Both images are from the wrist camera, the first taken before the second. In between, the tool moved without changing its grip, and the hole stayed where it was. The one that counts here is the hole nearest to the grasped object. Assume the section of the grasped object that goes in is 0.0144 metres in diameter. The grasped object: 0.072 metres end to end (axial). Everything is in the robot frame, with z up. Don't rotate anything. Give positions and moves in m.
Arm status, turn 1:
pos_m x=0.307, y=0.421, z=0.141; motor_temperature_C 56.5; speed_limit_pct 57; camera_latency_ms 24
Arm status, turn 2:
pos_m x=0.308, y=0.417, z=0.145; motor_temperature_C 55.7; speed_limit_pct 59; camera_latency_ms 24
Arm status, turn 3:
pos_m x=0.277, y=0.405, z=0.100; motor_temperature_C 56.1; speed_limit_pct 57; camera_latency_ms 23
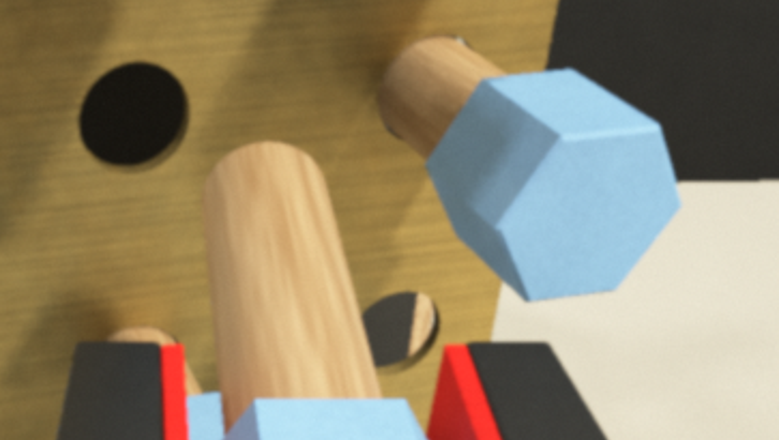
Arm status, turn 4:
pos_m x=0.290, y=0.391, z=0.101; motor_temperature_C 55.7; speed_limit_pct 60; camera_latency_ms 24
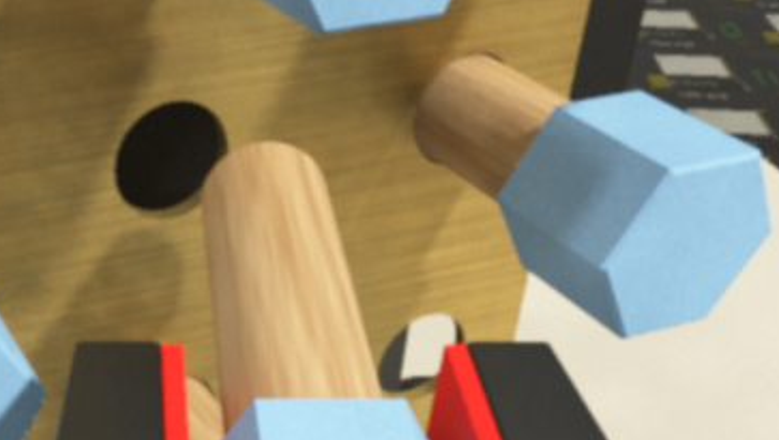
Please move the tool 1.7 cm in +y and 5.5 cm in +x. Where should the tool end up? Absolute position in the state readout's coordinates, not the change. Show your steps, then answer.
Now at x=0.290, y=0.391, z=0.101
Move by x=0.055, y=0.017, z=0.000
x: 0.290 + 0.055 = 0.345
y: 0.391 + 0.017 = 0.408
z: 0.101 + 0.000 = 0.101
=> x=0.345, y=0.408, z=0.101
